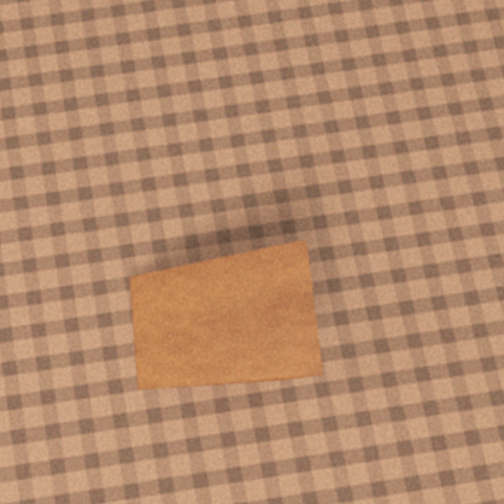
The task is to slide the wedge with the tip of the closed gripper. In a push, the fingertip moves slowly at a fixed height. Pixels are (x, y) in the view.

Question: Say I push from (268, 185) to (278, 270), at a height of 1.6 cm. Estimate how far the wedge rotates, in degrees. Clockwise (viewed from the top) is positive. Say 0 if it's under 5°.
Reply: 35
